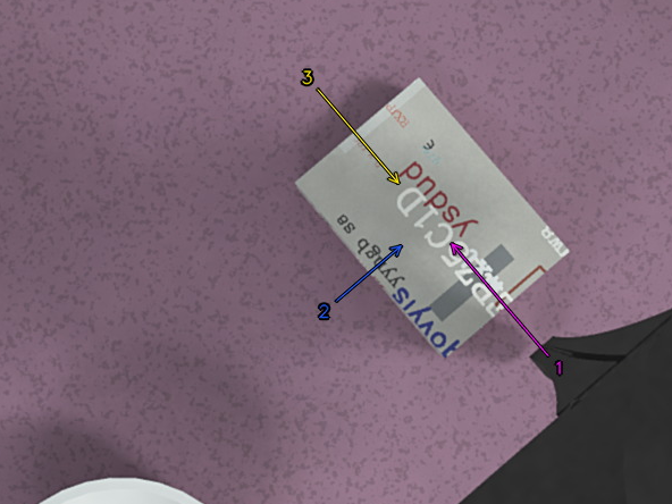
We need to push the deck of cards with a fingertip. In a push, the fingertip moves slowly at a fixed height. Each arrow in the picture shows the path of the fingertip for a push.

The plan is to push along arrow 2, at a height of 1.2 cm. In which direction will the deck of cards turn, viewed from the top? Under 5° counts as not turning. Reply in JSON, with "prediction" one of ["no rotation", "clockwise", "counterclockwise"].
{"prediction": "no rotation"}
